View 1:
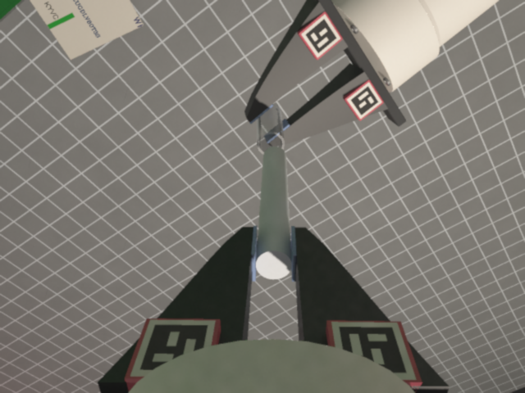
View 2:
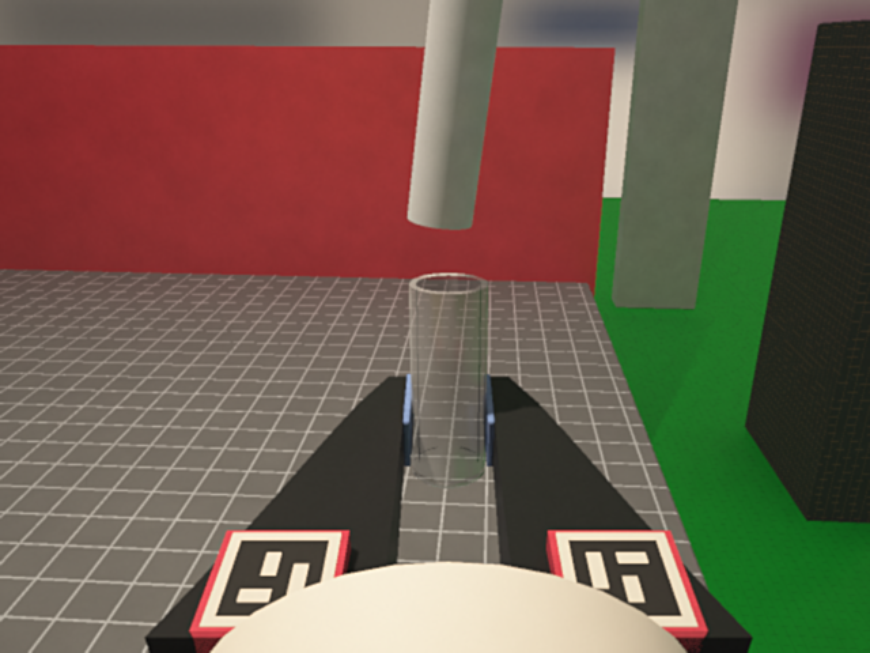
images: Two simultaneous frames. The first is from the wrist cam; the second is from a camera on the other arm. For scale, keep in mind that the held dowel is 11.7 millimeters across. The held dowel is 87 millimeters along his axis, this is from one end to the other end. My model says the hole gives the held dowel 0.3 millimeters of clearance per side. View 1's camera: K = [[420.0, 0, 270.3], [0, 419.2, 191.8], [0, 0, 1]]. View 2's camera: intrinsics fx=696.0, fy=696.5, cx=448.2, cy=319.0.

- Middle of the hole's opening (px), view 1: [270, 144]
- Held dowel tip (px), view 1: [274, 157]
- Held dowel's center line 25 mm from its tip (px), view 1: [274, 179]
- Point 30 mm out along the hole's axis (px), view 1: [272, 175]
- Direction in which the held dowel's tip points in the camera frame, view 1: [0.01, -0.48, 0.88]
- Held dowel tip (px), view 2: [439, 221]
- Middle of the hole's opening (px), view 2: [448, 283]
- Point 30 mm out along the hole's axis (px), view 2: [448, 115]
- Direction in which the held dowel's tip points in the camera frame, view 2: [-0.12, 0.93, 0.35]
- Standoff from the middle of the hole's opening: 11.7 mm
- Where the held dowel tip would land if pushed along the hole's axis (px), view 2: [440, 284]
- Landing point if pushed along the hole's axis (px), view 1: [273, 145]

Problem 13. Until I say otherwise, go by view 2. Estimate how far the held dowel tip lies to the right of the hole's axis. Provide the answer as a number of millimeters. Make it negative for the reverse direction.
-1.6

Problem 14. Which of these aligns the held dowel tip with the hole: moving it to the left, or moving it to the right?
Right

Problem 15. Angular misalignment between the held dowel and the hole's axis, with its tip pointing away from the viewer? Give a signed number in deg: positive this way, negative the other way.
2

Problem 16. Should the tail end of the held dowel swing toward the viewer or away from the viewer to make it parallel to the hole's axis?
Away

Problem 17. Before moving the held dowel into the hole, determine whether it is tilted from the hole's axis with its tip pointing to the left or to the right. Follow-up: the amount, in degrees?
7° left

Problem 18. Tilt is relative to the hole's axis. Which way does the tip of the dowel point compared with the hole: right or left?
Left

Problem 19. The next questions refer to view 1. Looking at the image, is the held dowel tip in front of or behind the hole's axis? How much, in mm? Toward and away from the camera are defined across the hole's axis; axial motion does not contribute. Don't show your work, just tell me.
0.9 mm behind

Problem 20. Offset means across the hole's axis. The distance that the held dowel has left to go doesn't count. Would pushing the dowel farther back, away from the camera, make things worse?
Yes

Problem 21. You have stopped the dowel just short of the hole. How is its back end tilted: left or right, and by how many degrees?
Left, 2°

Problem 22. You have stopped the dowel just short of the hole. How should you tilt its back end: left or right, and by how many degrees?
Right, 2°
